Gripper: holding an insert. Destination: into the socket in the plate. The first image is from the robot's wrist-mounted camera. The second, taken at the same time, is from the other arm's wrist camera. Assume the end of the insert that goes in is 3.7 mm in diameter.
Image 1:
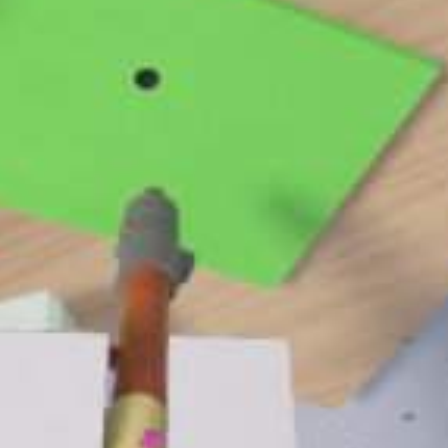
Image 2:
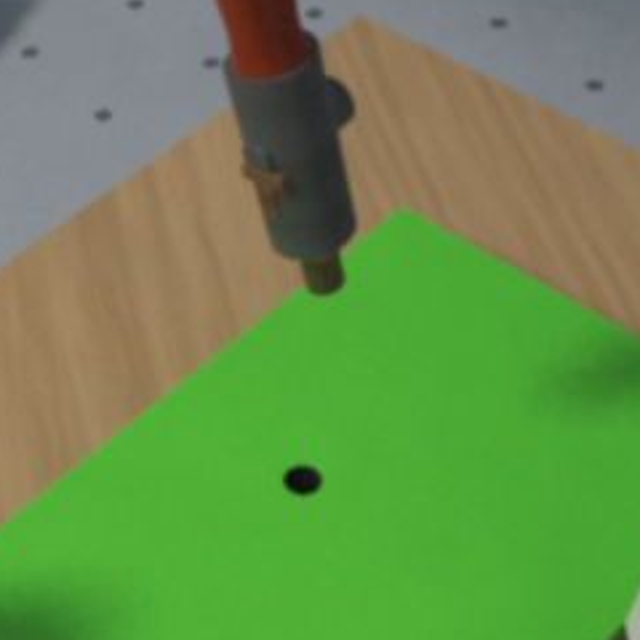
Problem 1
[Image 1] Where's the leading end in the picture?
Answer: (153, 197)

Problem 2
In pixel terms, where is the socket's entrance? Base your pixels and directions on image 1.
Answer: (147, 79)

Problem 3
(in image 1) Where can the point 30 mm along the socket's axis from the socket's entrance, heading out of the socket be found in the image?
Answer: (142, 208)

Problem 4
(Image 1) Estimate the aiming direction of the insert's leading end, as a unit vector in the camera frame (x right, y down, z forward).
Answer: [0.06, -0.61, 0.79]

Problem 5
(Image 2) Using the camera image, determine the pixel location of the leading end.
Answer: (325, 283)

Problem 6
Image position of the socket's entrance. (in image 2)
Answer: (302, 480)

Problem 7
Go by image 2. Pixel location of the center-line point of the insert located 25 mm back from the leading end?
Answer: (266, 40)

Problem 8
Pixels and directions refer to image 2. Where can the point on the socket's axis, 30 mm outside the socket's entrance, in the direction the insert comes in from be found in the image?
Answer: (315, 265)

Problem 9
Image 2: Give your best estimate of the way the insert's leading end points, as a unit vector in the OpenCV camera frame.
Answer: [0.28, 0.62, 0.73]

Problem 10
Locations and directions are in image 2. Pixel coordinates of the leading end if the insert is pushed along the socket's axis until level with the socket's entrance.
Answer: (312, 472)

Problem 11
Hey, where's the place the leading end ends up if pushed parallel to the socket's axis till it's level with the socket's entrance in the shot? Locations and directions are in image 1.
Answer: (156, 82)

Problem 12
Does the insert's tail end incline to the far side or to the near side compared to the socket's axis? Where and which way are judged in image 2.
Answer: far side

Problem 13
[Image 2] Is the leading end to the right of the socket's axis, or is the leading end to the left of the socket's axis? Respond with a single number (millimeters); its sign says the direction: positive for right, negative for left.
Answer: 1.0

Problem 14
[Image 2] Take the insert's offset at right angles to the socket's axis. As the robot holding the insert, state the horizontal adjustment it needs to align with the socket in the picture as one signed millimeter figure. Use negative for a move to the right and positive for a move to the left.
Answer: +1.0 mm

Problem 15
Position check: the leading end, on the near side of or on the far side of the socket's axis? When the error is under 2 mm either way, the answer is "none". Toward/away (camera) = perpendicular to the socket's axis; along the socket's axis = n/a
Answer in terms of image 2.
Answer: none

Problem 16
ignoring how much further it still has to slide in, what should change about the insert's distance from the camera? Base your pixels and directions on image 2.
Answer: make it closer

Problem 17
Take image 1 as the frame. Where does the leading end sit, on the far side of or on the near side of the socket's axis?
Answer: far side

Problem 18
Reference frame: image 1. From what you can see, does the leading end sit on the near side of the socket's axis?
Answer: no
